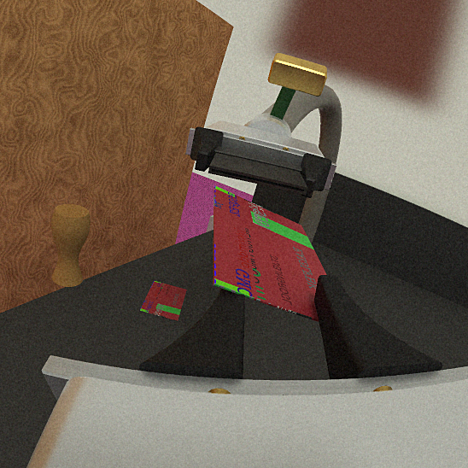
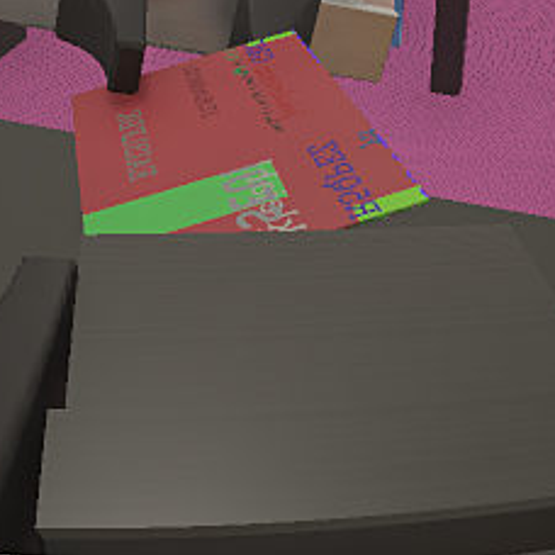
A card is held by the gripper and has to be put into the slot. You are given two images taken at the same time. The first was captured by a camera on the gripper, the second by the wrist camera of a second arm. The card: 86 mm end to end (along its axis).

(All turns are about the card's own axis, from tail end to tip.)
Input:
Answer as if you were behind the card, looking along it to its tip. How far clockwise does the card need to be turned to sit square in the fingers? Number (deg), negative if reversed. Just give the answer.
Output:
-25
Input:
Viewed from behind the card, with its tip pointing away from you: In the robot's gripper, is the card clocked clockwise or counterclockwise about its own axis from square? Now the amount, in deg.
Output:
25° clockwise
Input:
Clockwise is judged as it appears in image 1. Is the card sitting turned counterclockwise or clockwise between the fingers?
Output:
clockwise
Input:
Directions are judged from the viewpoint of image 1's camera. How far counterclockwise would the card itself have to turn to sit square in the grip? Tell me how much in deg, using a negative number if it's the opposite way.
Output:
25
